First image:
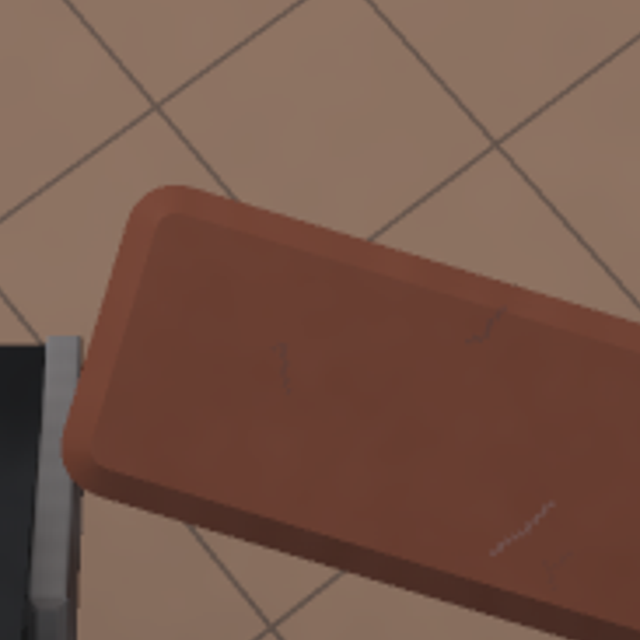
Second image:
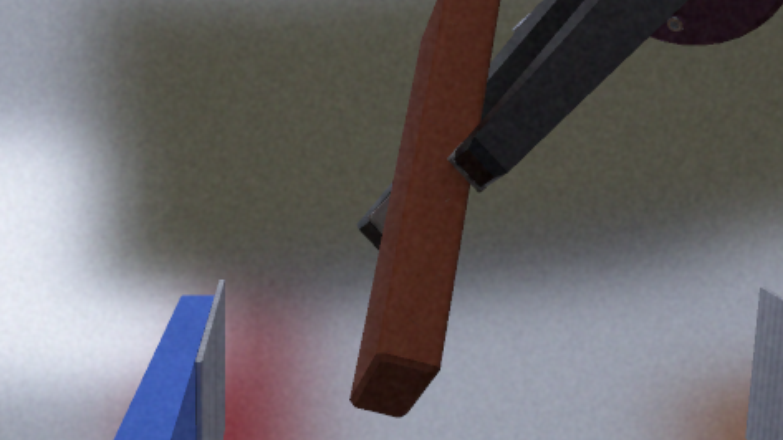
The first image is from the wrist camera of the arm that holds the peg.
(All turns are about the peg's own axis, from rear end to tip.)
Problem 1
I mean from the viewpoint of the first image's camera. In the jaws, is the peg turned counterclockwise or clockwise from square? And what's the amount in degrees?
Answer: 17 degrees clockwise
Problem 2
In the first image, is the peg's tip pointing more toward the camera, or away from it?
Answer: away
